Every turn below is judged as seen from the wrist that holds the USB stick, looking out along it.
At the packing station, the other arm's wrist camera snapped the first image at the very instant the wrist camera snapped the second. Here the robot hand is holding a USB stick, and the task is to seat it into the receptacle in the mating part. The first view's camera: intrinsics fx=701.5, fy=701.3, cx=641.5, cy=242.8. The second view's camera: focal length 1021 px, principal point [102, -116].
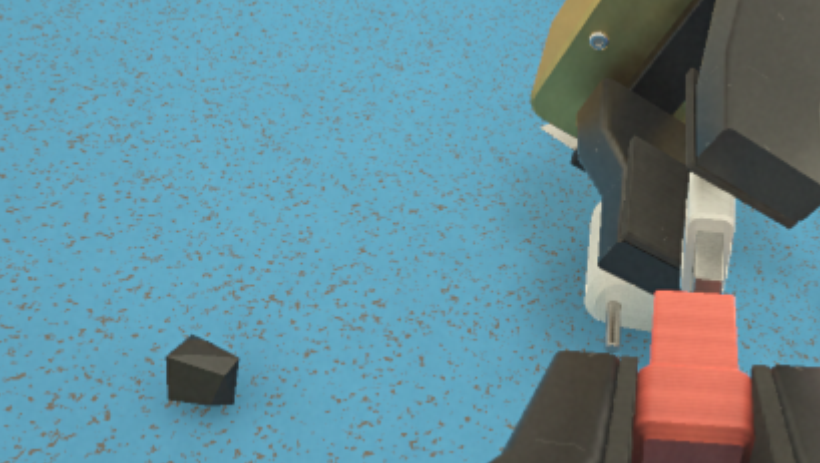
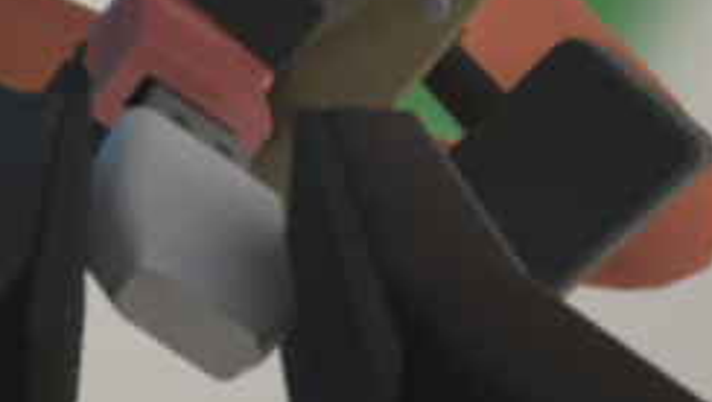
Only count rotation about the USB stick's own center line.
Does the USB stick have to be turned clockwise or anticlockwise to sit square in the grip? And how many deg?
Anticlockwise, 32°
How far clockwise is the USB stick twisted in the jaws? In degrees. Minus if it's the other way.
32
